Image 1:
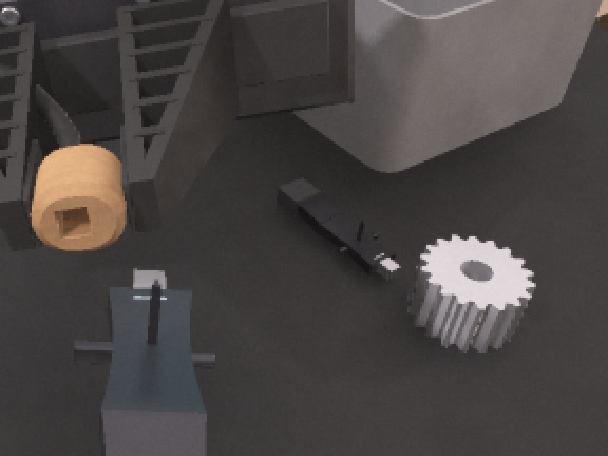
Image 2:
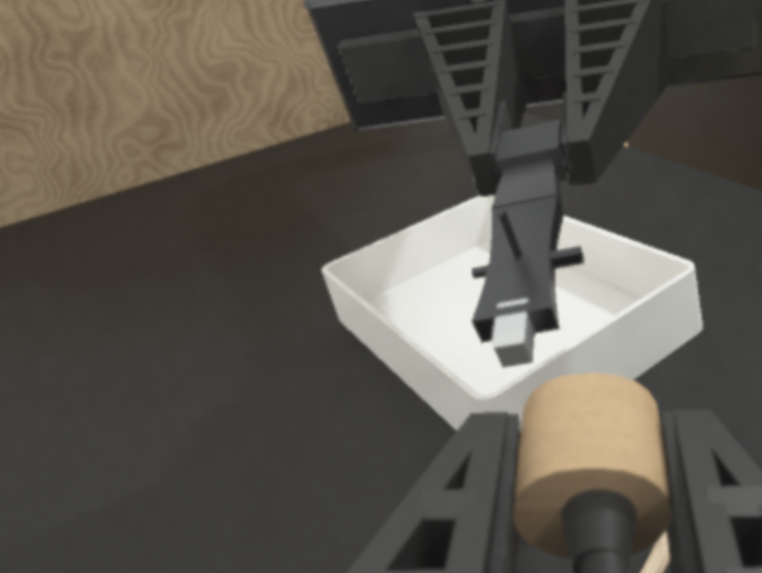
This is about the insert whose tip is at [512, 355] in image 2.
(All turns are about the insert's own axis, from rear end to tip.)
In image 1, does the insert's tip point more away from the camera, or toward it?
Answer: away
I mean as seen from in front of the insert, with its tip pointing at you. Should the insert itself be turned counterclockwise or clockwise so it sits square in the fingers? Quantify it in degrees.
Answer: clockwise, 5 degrees
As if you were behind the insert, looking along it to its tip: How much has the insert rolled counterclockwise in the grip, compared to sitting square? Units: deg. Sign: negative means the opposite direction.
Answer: -5
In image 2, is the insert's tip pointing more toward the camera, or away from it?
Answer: toward
